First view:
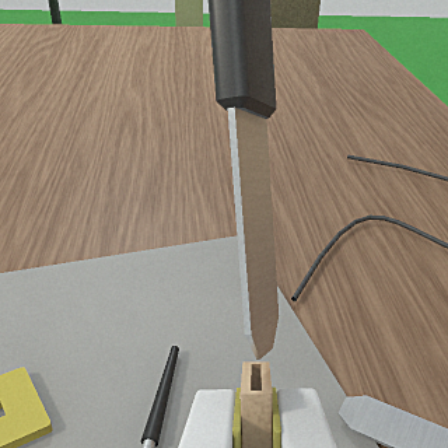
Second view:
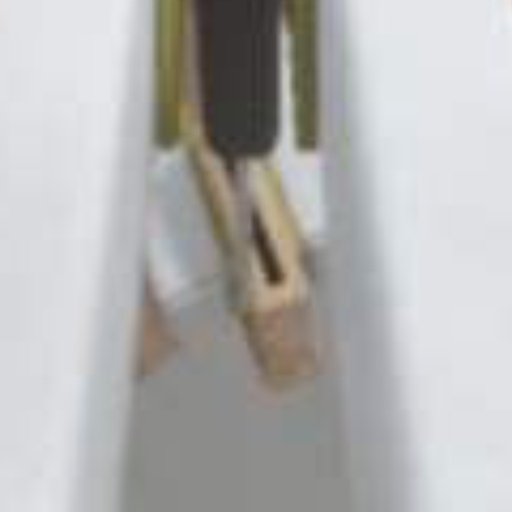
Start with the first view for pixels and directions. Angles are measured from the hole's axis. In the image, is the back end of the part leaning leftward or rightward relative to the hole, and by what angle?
Leftward, 3°
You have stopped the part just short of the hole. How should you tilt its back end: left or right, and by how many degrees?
Right, 3°
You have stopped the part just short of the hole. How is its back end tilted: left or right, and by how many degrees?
Left, 3°
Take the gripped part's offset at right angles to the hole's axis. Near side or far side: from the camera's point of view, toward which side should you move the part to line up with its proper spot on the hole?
Near side
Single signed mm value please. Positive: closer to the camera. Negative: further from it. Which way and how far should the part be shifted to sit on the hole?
5.9
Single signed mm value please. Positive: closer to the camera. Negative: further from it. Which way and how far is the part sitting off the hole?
-5.9
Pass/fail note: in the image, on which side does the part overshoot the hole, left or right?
Right
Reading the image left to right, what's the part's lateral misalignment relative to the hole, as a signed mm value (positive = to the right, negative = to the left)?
+2.4 mm
